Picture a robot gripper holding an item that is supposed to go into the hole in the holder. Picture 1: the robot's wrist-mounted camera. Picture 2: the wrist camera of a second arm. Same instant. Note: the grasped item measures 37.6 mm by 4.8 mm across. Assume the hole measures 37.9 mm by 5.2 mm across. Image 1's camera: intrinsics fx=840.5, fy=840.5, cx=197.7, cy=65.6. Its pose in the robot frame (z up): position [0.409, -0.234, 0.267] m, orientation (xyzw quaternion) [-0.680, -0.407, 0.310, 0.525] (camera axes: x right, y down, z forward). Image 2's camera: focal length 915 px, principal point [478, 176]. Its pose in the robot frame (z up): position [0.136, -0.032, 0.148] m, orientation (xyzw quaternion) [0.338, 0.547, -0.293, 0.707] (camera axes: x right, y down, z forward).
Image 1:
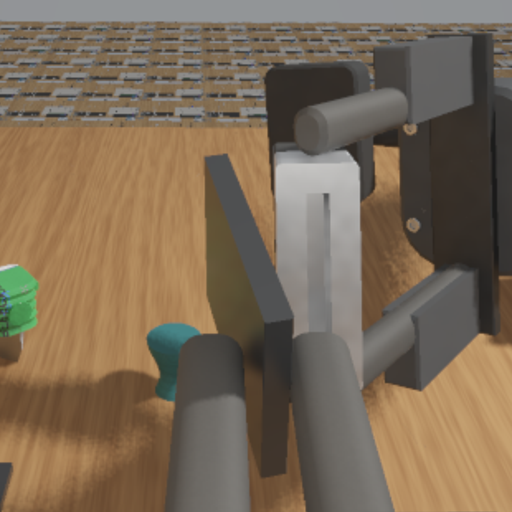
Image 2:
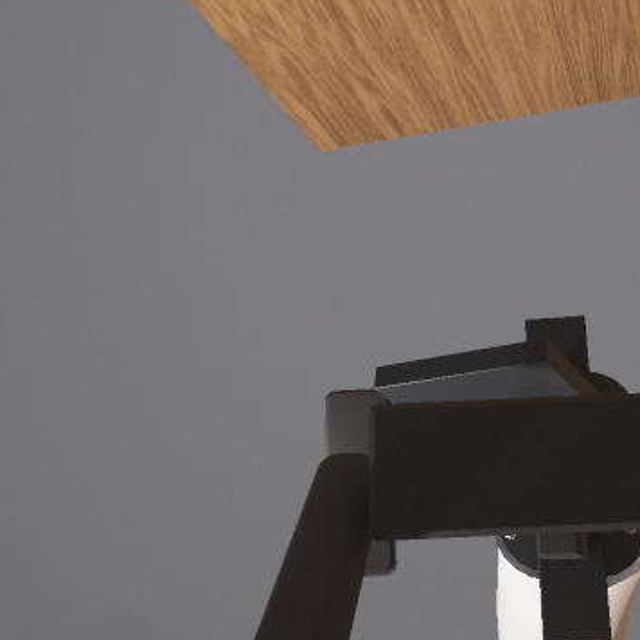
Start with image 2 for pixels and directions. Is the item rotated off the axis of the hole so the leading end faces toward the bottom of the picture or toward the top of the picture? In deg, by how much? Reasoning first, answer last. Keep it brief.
Leading end at [456, 364]
10 mm back along its center line: [479, 383]
If it were straight, that would be at [457, 372]
The difference has a component of 11.4 px toward the bottom of the picture
At about 4.97 px/mm, that's 11.4 / 4.97 = 2.3 mm
Its rear end leans asin(2.3 / 10) = 13° that way, so its leading end points toward the top of the picture
Answer: up, 13°

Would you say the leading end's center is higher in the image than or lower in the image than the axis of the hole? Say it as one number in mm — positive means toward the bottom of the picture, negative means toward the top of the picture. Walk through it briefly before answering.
Leading end at [456, 364], hole at [535, 478]
Gap along the axis ≈ 8.9 mm
Pushed straight in, it lands at [455, 355]
Its miss has a component of 122.1 px toward the top of the picture
Scale that way ≈ 5.66 px/mm
Offset = 122.1 / 5.66 = 21.6 mm
Answer: -21.6

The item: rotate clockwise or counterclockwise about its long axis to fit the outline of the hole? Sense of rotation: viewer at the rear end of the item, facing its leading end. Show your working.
Across its leading end, its midline runs from [455, 375] to [457, 352]
Matched to the hole, that would run from [456, 375] to [456, 352]
So it's rolled about 2° counterclockwise
Answer: clockwise

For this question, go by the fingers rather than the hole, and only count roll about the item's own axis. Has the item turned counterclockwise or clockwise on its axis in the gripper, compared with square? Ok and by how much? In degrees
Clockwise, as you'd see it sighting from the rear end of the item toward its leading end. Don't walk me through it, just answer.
clockwise, 1°

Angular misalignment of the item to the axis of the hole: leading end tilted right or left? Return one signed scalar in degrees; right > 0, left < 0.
-27

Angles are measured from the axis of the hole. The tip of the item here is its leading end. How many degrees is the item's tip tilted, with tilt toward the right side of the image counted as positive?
-27°
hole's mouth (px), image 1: [319, 278]
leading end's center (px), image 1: [216, 227]
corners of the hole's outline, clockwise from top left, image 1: [306, 193], [329, 192], [332, 362], [309, 362]
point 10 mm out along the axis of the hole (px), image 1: [322, 291]
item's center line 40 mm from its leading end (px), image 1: [266, 375]
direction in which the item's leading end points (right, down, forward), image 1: [-0.20, -0.47, 0.86]
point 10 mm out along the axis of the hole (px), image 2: [532, 481]
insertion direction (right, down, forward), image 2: [0.00, -0.37, -0.93]
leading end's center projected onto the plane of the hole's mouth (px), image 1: [218, 218]

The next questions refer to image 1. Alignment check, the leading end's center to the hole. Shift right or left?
right

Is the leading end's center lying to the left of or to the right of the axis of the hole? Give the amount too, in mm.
left, 22.4 mm
